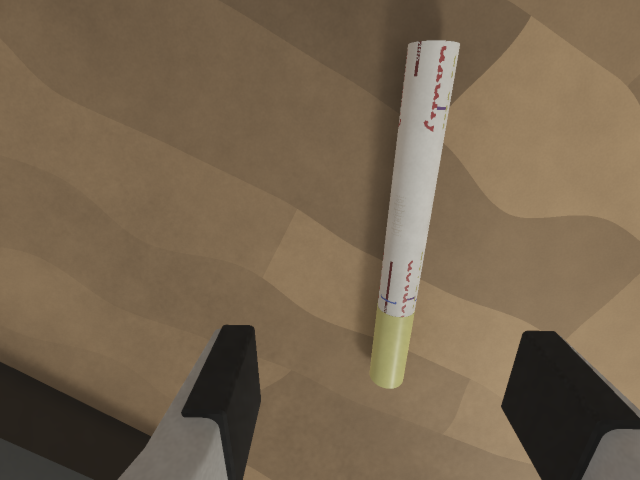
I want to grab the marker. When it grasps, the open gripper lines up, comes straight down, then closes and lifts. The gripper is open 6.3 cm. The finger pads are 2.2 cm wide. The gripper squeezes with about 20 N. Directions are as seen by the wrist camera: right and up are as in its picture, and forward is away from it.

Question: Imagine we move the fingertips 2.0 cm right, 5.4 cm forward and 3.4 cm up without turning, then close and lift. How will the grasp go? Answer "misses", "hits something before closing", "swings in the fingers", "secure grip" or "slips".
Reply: secure grip

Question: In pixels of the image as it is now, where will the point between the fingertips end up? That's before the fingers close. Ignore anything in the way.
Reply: (407, 234)

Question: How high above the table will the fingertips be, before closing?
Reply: 0.4 cm

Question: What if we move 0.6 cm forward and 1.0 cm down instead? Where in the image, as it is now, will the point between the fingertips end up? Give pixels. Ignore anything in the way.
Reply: (378, 395)

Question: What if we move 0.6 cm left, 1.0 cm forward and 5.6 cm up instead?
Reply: (353, 156)

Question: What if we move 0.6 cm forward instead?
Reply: (378, 359)

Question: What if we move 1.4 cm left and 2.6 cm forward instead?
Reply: (324, 337)

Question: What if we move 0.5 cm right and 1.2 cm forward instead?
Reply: (393, 351)

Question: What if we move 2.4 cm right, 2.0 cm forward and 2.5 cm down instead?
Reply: (448, 423)

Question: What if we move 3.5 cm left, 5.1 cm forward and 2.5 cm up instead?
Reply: (271, 258)
